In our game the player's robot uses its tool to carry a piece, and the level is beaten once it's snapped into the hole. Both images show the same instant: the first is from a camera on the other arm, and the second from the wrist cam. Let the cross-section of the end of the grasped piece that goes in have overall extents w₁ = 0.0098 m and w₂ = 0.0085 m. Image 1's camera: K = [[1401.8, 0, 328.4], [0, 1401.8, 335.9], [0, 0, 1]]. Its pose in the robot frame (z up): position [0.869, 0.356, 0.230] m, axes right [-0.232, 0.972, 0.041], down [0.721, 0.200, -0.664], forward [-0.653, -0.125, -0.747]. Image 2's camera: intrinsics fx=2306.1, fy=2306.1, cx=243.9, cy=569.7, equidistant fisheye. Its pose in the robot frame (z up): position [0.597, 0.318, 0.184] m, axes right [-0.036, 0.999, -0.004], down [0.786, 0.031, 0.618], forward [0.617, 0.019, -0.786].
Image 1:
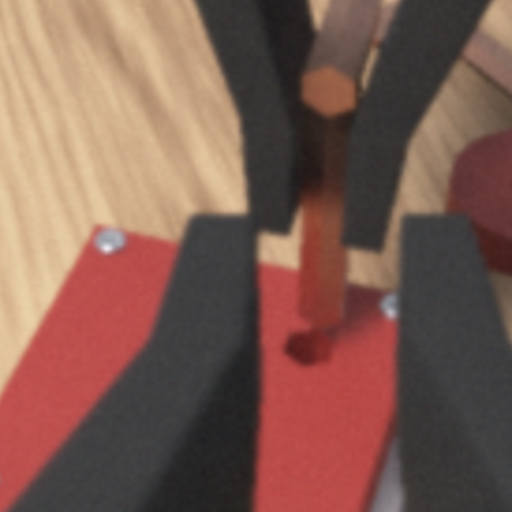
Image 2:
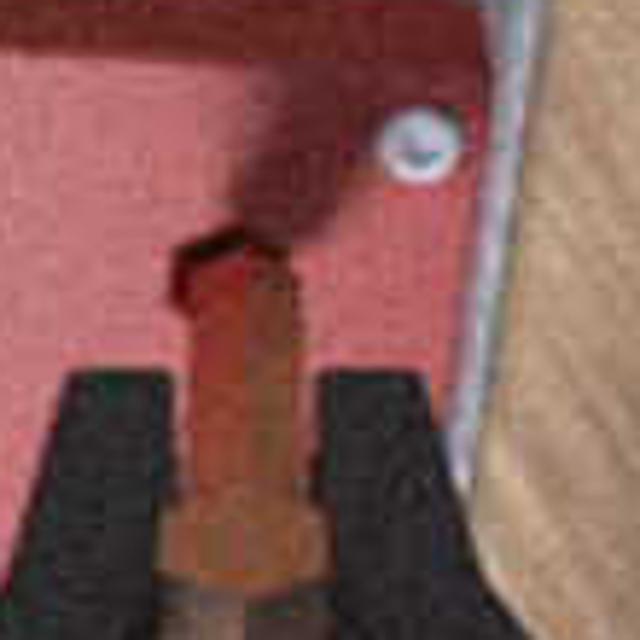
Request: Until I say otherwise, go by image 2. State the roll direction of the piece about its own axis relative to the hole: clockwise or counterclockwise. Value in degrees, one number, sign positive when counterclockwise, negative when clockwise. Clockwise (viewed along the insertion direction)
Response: 4
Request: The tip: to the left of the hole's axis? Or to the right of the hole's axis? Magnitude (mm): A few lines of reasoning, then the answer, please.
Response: Tip at [246, 298], hole at [229, 281]
Gap along the axis ≈ 7.1 mm
Pushed straight in, it lands at [247, 252]
Its miss has a component of 17.7 px right
Scale that way ≈ 12.47 px/mm
Offset = 17.7 / 12.47 = 1.4 mm
=> 1.4 mm right
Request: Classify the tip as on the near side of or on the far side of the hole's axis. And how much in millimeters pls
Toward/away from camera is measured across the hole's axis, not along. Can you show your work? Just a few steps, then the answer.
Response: Image 2: tip at [246, 298], hole at [229, 281]
Image 1: tip at [321, 312], hole at [310, 345]
Let g be the gap along the axis, d the offset away from image 2's camera, and s the offset to the right in image 2
s ≈ 1.4 mm
In image 2 it looks 1.3 mm out along the axis: 0.51 g + 0.86 d - 0.01 s = 1.3
In image 1 it looks 6.5 mm out along the axis: 0.66 g - 0.74 d - 0.14 s = 6.5
Solving: g = 7.1 mm, d = -2.7 mm
=> 2.7 mm to the near side
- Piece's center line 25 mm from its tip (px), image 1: [326, 217]
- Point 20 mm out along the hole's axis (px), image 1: [313, 273]
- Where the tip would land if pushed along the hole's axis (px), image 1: [320, 336]
